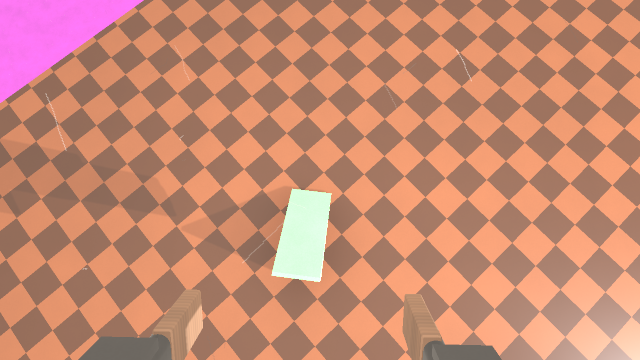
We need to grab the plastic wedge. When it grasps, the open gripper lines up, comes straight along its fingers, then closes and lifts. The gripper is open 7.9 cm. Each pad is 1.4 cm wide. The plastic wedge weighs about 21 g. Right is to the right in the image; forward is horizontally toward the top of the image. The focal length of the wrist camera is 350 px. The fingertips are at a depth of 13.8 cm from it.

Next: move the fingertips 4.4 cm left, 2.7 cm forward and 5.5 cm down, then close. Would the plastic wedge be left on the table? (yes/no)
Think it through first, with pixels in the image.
Open fingertips: (163, 245) and (301, 248)
Their height above the table: 1.6 cm
Way in: a finger hits the plastic wedge at (308, 280).
Answer: yes

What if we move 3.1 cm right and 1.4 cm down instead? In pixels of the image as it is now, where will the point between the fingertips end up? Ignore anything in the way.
(376, 306)

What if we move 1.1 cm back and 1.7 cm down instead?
(304, 332)

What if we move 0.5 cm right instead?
(313, 311)

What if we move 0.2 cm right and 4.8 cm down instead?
(311, 299)

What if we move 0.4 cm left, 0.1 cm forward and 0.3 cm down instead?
(292, 307)

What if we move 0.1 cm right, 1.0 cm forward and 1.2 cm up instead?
(301, 286)

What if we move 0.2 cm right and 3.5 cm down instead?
(311, 301)

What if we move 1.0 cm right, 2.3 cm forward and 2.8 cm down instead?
(327, 252)
